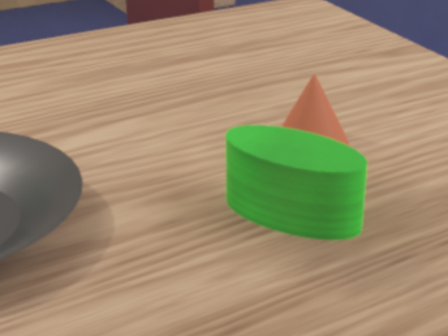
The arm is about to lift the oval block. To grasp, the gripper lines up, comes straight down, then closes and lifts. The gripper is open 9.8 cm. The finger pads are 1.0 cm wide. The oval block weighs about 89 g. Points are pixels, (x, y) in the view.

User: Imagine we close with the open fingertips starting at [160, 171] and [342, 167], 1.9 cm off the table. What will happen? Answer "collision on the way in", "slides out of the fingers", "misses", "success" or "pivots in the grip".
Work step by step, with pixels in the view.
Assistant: Way in: clear.
The fingers overlap it by 2.1 cm from their tips.
They meet a corner or a slope.
That's too steep for friction to hold.
Answer: slides out of the fingers
